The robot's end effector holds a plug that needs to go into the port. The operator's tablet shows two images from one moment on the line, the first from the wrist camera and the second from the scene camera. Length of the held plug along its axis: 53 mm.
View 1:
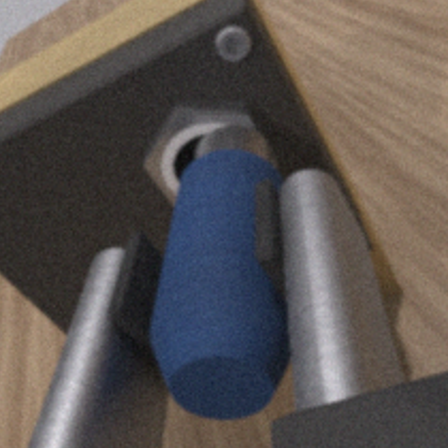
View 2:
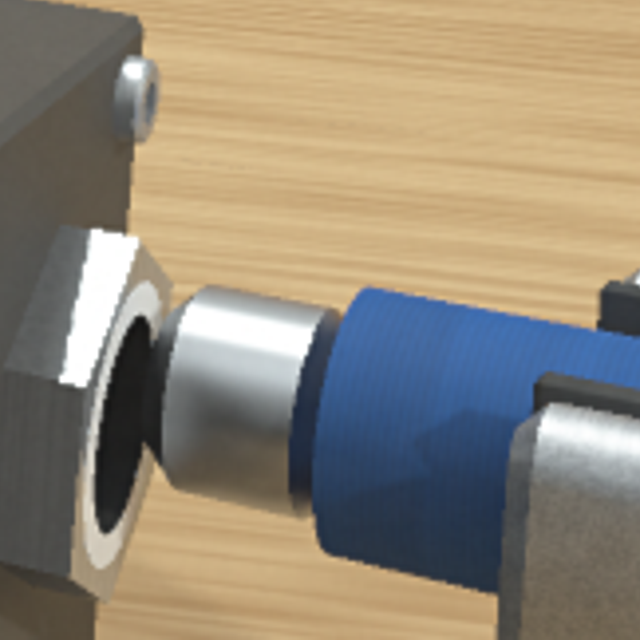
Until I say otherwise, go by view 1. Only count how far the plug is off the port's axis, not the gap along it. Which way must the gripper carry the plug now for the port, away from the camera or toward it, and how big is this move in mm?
Away from the camera, 4.0 mm.
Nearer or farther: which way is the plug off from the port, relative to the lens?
Nearer
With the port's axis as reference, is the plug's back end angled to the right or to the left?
Left
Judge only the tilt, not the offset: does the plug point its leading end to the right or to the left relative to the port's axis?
Right
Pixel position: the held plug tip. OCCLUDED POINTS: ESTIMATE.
[234, 152]
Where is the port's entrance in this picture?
[211, 166]
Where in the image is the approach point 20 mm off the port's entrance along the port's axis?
[213, 228]
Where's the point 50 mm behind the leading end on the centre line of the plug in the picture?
[222, 369]
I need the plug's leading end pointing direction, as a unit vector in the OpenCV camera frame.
[0.04, -0.53, 0.85]
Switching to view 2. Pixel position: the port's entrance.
[124, 423]
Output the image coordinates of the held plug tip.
[166, 380]
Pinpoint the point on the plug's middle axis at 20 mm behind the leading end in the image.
[433, 438]
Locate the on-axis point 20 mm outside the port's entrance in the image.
[399, 484]
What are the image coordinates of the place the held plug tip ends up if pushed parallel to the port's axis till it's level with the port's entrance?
[147, 376]
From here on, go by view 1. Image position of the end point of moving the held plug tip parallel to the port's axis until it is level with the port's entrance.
[233, 148]
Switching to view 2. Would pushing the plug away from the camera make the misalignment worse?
Yes
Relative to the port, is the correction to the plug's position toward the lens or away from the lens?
Toward the lens
